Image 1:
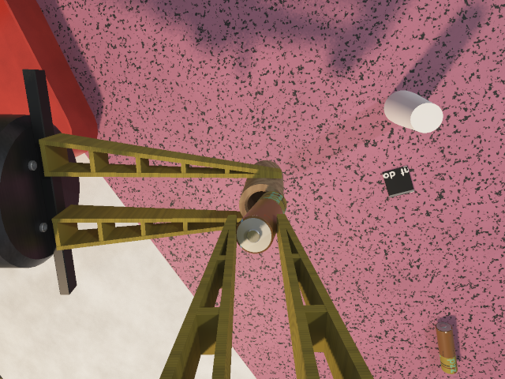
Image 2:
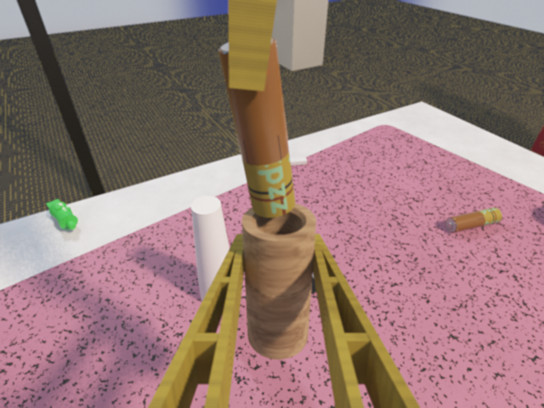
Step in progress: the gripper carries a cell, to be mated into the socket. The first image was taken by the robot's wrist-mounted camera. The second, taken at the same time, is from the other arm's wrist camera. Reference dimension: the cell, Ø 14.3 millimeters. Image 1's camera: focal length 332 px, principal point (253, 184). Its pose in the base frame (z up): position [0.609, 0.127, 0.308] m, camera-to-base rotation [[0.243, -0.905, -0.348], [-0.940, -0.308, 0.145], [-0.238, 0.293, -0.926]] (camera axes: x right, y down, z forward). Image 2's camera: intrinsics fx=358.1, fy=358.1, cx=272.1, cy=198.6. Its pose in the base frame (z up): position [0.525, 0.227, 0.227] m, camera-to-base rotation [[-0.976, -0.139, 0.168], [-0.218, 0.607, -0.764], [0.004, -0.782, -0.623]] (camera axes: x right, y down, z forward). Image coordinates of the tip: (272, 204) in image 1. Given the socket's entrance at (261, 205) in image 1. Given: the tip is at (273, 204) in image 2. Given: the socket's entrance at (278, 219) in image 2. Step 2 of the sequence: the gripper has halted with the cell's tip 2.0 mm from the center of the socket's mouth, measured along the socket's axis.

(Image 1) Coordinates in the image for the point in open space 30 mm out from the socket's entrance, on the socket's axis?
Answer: (257, 230)
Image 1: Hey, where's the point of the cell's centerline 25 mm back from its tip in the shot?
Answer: (265, 217)
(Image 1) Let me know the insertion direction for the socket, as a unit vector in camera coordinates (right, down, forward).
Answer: [0.08, -0.30, 0.95]
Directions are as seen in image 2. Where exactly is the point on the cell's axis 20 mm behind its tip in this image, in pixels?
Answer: (264, 150)
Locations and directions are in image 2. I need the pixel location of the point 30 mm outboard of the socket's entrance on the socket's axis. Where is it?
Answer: (279, 127)
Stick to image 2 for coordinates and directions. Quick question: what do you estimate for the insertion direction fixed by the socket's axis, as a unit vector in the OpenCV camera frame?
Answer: [0.00, 0.87, 0.49]
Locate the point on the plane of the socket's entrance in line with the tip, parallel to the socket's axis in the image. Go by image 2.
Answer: (273, 209)
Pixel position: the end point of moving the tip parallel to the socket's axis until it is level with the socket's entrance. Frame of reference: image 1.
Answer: (273, 203)
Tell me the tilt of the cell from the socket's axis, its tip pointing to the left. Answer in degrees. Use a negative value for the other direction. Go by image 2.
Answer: -8
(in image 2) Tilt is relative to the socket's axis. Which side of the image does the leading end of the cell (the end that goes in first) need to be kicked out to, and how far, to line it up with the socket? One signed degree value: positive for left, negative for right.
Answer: 8°
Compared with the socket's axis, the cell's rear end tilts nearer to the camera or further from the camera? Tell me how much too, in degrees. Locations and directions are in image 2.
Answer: 7° nearer
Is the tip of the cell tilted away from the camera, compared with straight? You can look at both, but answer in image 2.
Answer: Yes
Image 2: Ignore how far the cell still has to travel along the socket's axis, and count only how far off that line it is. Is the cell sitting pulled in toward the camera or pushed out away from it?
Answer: Pushed out away from the camera, 5.8 mm.
